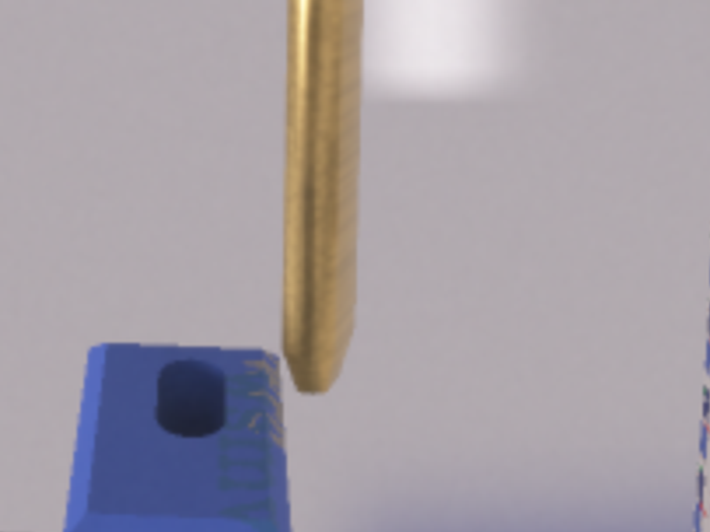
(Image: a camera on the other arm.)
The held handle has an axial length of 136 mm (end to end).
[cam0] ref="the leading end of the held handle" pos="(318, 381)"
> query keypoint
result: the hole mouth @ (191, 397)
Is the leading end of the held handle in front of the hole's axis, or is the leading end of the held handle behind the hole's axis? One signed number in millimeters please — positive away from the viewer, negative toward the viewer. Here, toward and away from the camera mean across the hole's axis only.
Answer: -2.2
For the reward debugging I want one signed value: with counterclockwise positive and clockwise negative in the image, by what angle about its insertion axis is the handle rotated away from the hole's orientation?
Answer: -18°
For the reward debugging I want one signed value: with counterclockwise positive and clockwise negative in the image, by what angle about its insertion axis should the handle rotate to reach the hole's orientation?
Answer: 18°
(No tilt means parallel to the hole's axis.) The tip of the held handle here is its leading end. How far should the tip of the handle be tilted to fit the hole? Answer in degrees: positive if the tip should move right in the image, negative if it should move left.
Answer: -3°
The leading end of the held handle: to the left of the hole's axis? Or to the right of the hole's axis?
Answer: Right
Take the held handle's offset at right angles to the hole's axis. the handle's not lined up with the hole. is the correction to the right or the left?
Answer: to the left
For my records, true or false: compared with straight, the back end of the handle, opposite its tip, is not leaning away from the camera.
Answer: False
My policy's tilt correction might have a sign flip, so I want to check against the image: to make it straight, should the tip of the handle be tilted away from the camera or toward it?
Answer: The tip should be tilted away from the camera.
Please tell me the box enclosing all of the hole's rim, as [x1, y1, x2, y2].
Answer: [155, 359, 226, 437]
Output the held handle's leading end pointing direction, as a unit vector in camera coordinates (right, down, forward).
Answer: [-0.02, 0.99, 0.15]
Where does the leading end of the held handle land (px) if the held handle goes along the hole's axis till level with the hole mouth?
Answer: (315, 418)
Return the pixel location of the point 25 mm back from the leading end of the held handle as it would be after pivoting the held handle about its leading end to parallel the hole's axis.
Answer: (341, 104)
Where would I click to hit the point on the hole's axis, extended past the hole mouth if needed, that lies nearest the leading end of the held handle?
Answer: (192, 360)
